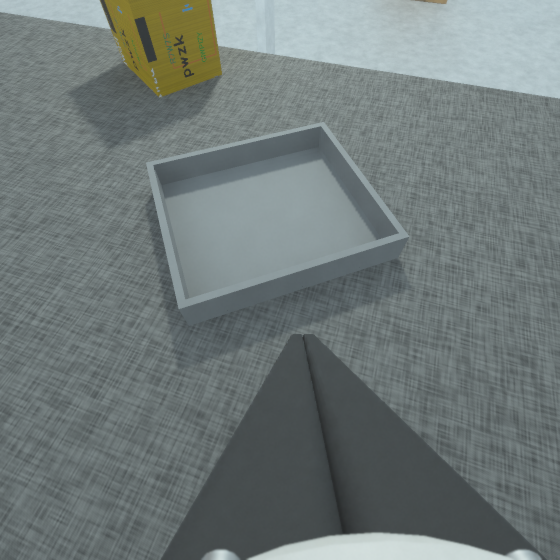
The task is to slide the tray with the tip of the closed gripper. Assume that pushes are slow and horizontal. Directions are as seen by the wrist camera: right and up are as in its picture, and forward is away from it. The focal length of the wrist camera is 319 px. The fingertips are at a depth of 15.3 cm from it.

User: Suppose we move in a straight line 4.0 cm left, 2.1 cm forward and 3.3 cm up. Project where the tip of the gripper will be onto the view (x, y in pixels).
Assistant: (226, 270)

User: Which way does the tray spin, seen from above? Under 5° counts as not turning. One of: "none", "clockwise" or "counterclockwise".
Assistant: clockwise
